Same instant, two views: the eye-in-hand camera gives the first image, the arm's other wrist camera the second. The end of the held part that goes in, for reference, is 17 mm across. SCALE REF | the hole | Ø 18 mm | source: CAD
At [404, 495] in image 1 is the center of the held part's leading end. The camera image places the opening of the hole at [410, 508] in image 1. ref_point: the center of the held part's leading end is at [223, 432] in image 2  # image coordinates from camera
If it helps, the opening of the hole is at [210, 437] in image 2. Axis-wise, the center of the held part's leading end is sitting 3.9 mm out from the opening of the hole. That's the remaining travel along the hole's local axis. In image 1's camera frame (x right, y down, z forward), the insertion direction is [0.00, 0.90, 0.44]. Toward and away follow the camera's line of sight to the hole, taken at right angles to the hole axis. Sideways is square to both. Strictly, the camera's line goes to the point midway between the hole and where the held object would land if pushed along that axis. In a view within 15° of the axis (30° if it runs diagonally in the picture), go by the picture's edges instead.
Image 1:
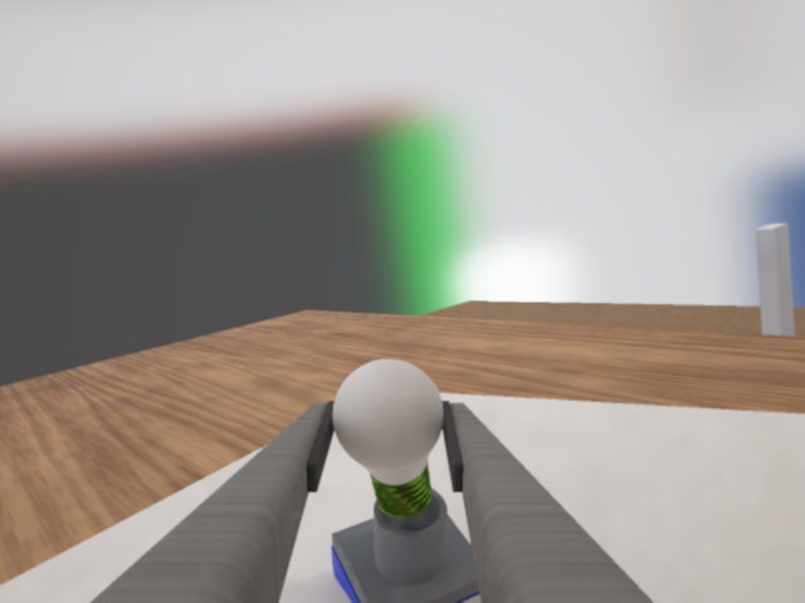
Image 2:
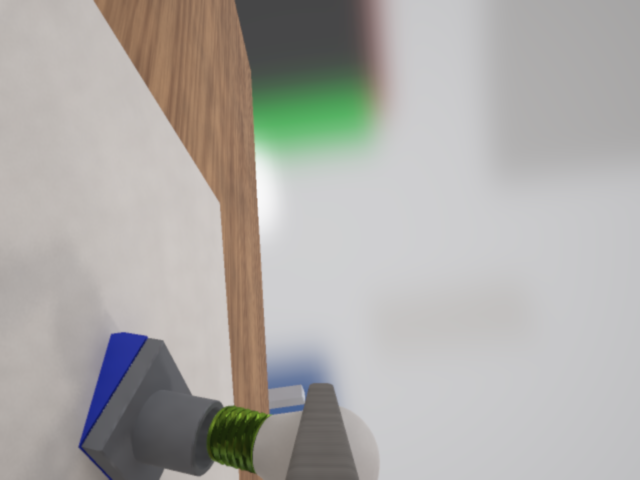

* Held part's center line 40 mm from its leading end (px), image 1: [385, 402]
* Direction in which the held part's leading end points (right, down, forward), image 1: [0.12, 0.79, 0.60]
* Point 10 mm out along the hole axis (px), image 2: [240, 444]
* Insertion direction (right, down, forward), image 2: [-0.96, -0.09, 0.25]
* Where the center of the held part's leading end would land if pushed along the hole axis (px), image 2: [211, 430]
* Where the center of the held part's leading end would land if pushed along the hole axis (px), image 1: [404, 505]

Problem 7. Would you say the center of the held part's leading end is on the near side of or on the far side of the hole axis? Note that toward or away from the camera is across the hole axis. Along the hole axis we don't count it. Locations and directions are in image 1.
Far side

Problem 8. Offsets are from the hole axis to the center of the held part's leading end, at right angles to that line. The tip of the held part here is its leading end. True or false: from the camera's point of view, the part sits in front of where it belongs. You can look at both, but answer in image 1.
False

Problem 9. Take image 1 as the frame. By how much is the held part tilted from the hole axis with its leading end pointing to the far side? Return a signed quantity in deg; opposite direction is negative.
11

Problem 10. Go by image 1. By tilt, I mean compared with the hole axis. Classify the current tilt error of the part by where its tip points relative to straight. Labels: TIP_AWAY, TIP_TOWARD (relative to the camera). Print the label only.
TIP_AWAY

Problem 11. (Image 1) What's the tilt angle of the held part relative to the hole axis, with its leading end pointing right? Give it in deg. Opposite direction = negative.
7

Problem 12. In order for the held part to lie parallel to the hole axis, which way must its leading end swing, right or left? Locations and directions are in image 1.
Left

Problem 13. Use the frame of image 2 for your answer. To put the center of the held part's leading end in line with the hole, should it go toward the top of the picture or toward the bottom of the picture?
Down

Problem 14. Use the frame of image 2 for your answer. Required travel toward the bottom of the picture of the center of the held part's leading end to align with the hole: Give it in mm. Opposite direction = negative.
2.0
